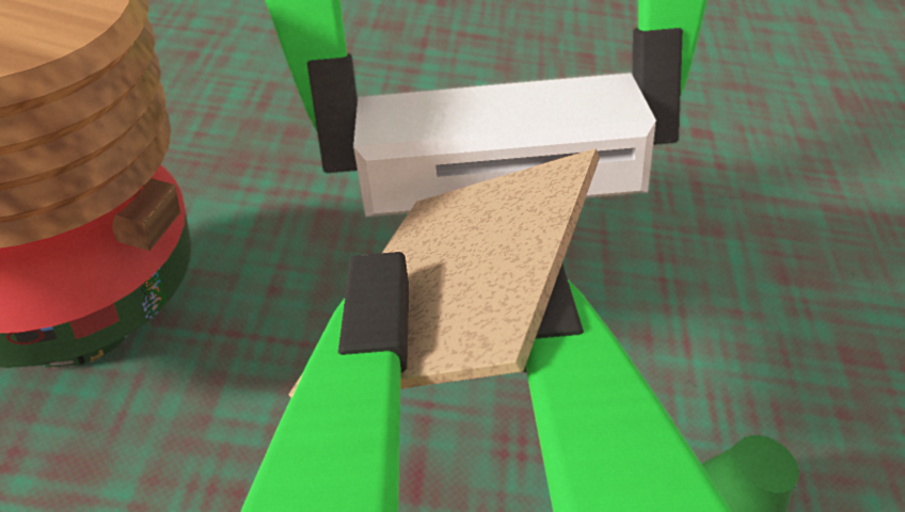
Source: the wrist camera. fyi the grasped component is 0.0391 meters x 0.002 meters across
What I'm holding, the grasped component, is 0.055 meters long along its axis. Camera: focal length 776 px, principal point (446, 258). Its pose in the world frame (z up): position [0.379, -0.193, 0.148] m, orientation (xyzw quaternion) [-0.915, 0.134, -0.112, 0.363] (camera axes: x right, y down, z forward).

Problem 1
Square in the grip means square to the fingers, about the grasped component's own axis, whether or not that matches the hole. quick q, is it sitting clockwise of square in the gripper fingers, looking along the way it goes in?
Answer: no
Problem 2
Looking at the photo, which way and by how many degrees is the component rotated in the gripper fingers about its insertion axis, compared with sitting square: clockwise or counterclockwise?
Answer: counterclockwise, 24.4°
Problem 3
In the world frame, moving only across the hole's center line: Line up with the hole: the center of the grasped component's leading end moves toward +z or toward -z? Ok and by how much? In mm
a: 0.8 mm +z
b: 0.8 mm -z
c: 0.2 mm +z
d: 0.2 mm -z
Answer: b
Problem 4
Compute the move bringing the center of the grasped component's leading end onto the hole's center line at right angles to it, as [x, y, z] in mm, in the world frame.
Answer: [7.4, -2.4, -0.8]
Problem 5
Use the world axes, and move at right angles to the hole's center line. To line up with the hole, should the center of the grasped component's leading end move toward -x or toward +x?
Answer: +x
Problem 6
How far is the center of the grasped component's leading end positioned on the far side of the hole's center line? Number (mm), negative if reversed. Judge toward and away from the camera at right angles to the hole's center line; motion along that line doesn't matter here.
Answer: -3.4
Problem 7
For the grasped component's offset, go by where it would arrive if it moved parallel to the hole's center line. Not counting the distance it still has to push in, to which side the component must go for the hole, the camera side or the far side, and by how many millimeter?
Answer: To the far side, 3.4 mm.
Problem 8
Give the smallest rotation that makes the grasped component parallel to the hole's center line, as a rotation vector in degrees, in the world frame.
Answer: [-1, 3, 21]
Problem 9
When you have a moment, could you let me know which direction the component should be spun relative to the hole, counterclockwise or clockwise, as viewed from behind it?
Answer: Clockwise
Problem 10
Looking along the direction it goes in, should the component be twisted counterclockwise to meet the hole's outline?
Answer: No.
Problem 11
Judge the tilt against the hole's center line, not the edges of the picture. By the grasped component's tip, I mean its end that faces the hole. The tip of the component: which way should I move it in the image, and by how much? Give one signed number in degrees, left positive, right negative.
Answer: 20.8°
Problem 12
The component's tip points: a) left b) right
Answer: b
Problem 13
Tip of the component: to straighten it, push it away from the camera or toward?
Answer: Toward
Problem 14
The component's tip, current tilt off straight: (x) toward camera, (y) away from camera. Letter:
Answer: y
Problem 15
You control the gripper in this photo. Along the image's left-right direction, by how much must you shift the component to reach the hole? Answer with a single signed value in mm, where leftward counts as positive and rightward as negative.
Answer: -7.1 mm
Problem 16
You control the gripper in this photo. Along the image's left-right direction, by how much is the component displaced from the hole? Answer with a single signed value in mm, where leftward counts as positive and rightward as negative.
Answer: +7.1 mm
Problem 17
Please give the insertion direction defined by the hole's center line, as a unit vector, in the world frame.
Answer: [0.29, 0.95, -0.12]
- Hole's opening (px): (535, 162)
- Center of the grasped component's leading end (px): (502, 180)
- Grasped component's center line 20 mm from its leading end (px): (470, 240)
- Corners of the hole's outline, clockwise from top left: (435, 164), (635, 147), (634, 159), (436, 177)
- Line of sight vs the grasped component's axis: 35.2°
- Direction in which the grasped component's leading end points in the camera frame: [0.32, -0.59, 0.74]
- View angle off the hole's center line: 33.0°
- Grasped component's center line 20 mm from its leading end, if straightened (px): (514, 245)
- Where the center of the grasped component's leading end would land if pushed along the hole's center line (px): (497, 156)
